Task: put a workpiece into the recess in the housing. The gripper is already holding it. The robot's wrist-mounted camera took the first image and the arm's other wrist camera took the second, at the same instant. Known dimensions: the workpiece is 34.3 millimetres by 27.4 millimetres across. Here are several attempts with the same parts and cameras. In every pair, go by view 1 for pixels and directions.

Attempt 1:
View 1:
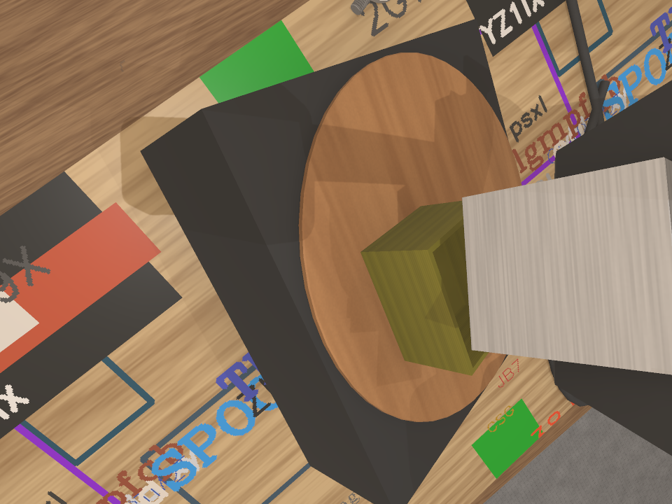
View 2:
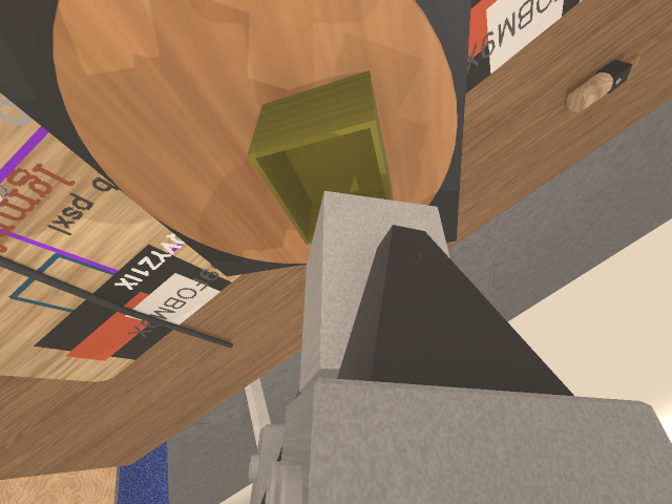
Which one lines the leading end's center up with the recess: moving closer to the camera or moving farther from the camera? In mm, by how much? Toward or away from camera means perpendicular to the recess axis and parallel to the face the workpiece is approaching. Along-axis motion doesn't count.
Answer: farther, 9.7 mm
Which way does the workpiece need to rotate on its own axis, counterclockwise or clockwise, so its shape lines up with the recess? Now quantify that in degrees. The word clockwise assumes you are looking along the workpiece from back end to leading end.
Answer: counterclockwise, 29 degrees
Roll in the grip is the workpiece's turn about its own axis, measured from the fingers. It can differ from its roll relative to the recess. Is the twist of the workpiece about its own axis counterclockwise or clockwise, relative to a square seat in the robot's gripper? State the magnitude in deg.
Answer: counterclockwise, 4 degrees
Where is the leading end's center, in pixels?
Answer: [498, 271]
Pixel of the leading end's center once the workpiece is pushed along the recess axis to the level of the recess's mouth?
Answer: [459, 270]

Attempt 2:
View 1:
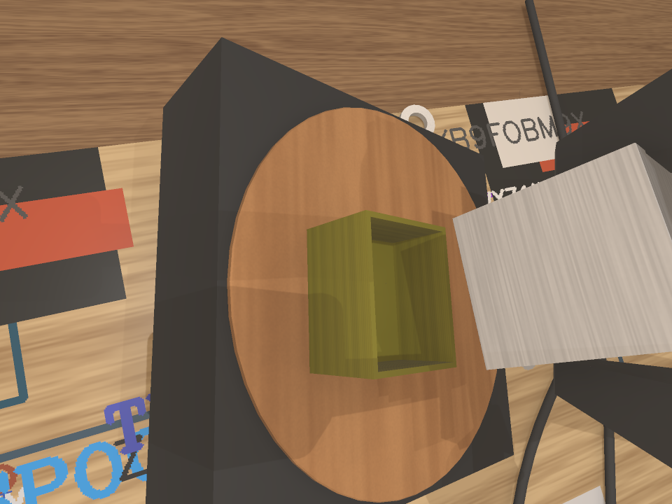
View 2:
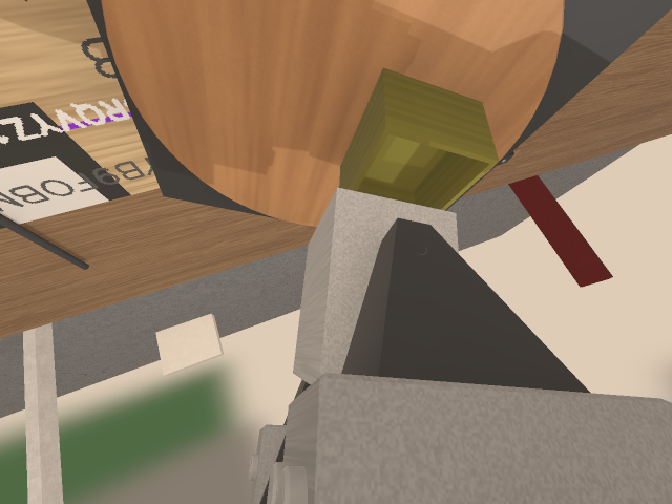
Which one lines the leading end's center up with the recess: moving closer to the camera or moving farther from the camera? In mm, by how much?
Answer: closer, 12.2 mm
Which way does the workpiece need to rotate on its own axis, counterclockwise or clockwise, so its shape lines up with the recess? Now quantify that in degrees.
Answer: clockwise, 1 degree
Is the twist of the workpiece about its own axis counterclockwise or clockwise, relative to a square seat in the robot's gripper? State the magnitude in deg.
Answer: 0 degrees
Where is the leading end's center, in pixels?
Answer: [499, 291]
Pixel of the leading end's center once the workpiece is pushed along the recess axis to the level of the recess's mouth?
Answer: [443, 296]

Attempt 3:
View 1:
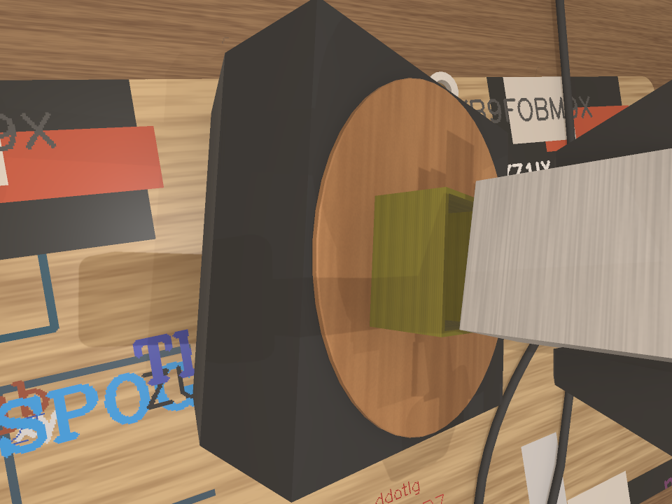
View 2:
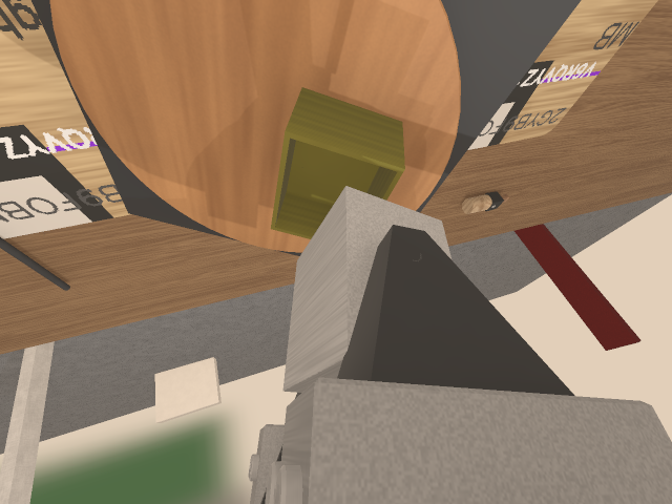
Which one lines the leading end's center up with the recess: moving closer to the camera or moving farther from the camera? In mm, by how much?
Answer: farther, 11.5 mm
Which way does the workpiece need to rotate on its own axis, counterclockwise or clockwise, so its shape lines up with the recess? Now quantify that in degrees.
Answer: counterclockwise, 9 degrees
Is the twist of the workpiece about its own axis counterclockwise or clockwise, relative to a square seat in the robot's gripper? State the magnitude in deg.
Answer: clockwise, 9 degrees
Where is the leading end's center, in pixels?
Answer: [497, 265]
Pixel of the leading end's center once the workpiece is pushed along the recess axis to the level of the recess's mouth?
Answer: [452, 265]

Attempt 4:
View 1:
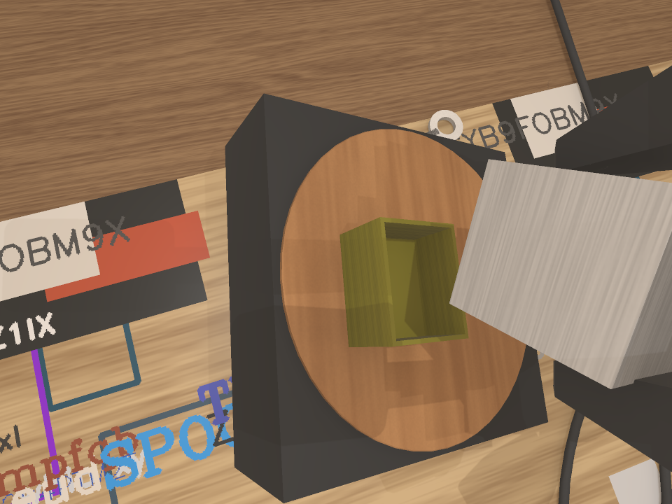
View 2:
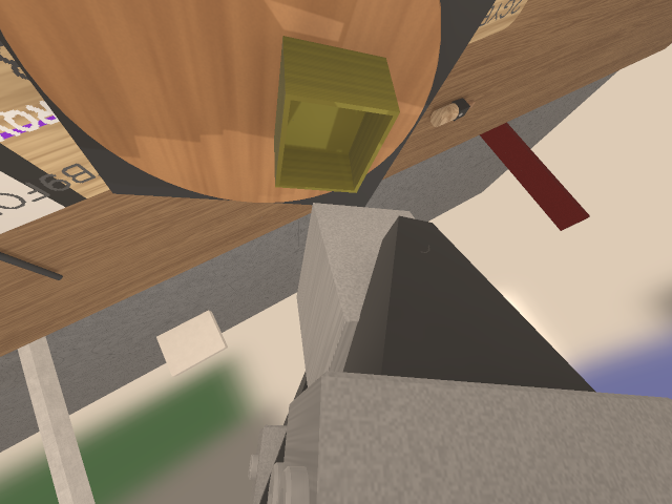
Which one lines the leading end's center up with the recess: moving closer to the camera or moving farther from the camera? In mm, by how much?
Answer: farther, 3.3 mm
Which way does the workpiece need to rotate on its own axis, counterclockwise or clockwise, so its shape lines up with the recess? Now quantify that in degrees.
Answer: counterclockwise, 1 degree
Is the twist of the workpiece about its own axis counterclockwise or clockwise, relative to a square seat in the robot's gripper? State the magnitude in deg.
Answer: counterclockwise, 1 degree
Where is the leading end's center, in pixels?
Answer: [504, 238]
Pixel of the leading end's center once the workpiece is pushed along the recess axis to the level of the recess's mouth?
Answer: [413, 262]
